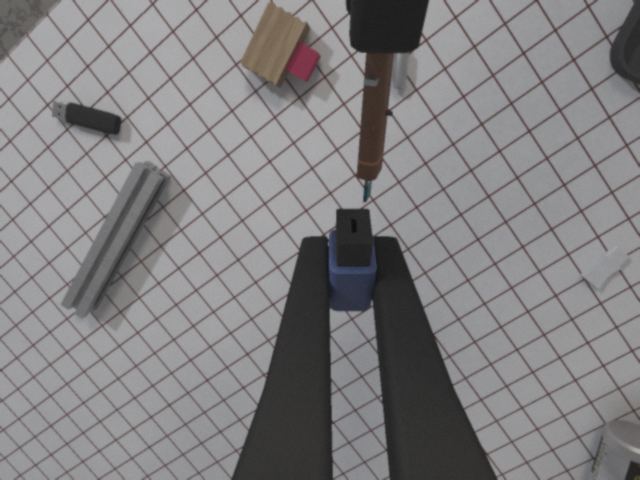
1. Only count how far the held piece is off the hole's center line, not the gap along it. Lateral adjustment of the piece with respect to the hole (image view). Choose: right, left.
Left

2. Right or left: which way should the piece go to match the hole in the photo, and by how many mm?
Left, 2.2 mm

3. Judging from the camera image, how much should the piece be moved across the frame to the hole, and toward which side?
2.2 mm toward the left

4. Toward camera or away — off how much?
3.4 mm away from the camera.

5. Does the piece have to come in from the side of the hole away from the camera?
Yes

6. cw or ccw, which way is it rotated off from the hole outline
cw

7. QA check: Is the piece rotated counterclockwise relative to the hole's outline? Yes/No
No

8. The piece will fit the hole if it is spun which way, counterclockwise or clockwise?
counterclockwise

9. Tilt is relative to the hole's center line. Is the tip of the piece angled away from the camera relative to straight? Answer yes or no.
no

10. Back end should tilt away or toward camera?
toward

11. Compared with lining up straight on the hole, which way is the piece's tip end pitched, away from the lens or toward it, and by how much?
Toward the lens, 6°
